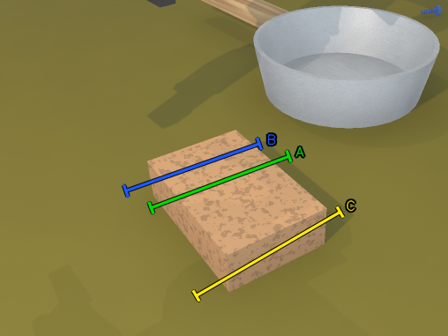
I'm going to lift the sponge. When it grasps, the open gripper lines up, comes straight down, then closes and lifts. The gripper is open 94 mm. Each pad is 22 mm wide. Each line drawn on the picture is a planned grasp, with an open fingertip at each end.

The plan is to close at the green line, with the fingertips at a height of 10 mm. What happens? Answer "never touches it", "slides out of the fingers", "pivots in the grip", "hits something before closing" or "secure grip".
secure grip
